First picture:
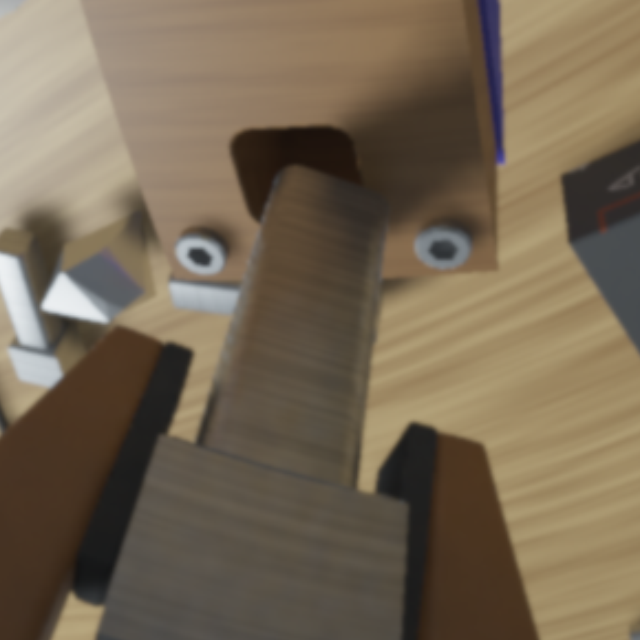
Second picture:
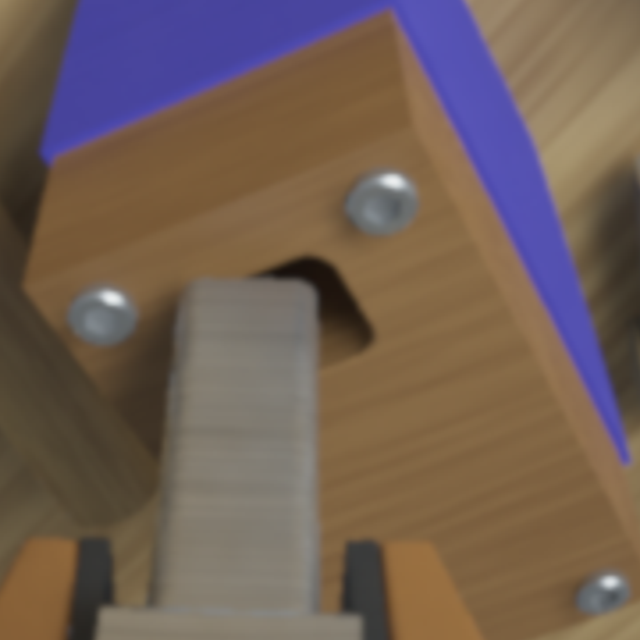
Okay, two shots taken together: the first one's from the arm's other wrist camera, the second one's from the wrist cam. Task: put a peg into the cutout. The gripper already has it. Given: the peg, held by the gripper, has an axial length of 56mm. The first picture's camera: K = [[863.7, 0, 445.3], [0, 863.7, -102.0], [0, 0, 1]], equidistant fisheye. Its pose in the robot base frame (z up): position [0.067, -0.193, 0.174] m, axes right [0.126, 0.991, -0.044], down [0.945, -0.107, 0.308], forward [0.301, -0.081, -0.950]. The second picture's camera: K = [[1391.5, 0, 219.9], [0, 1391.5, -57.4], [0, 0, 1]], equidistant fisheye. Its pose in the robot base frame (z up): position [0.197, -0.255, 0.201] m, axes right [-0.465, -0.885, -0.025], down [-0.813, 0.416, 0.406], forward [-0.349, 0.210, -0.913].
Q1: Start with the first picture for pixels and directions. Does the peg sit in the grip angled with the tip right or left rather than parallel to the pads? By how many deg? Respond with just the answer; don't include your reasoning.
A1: Left, 2.1°

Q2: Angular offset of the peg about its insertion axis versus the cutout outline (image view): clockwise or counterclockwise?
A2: clockwise

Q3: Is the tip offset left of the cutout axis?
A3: No

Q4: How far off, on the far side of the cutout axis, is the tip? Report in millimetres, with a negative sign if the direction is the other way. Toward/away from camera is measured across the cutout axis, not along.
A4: 2.2

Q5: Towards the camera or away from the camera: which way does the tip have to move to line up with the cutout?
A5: Towards

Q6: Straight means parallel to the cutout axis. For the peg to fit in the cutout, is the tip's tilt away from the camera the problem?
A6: Yes

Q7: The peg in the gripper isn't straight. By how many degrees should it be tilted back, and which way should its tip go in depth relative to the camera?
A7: 1.7°, tip toward the camera

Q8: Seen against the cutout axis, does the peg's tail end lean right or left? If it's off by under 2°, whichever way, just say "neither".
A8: neither

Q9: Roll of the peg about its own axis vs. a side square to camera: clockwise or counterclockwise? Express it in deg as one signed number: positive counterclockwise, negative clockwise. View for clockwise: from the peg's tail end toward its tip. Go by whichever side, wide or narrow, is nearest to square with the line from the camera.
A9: -7.1

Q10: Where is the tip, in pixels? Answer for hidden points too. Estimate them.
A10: (323, 217)

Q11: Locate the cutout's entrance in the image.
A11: (299, 179)

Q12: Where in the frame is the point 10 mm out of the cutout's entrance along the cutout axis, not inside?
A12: (280, 238)

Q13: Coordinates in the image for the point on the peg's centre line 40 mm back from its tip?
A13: (256, 536)

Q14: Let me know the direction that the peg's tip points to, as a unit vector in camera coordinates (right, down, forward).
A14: [0.01, -0.29, 0.96]

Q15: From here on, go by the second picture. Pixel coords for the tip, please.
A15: (248, 325)

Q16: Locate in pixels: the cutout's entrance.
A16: (288, 325)

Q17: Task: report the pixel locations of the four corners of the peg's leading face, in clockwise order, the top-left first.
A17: (187, 278), (310, 281), (305, 370), (189, 366)

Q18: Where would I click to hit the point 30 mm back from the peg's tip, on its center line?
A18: (235, 582)

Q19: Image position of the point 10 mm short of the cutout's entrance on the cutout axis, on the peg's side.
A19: (290, 397)

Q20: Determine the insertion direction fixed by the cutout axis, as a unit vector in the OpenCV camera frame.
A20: [0.03, -0.41, 0.91]

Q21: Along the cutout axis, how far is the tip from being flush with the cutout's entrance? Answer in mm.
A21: 2.5 mm

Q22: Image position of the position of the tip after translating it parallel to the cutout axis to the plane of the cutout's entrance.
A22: (248, 309)

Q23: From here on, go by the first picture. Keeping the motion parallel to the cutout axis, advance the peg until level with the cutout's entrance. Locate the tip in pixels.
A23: (326, 203)

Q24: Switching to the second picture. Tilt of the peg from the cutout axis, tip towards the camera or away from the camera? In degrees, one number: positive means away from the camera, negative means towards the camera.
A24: -1.7

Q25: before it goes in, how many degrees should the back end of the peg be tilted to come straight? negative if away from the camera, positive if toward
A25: +1.7°
